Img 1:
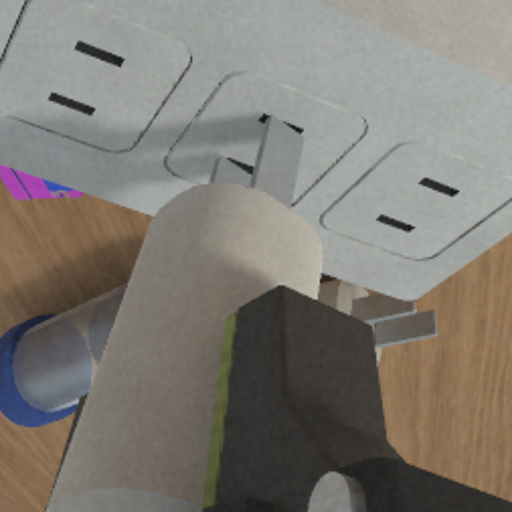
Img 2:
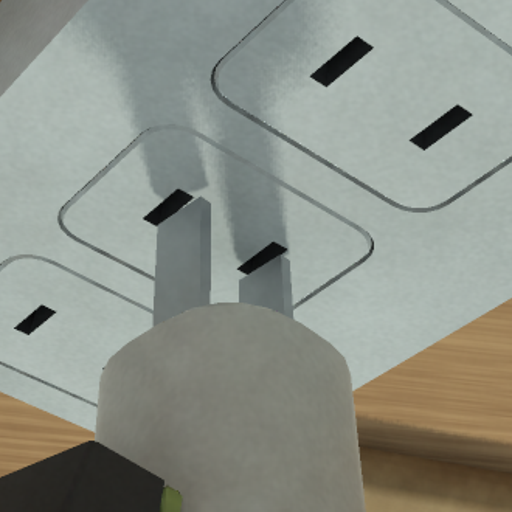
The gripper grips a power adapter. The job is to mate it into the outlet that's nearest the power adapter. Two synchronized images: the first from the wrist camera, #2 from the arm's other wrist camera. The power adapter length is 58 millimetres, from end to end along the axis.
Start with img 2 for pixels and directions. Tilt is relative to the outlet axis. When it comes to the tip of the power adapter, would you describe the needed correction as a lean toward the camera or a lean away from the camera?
Toward

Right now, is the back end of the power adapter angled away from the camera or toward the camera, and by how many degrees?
Toward the camera, 5 degrees

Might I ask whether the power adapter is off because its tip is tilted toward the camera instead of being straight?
No

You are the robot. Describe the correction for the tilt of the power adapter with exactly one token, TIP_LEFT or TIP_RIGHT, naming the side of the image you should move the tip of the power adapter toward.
TIP_RIGHT

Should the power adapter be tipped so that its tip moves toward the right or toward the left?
Its tip should move toward the right.

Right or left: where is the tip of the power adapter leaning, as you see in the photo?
left

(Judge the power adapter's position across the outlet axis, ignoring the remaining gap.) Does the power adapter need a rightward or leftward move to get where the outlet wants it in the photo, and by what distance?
Leftward, 1 mm

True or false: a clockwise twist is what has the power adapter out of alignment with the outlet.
True
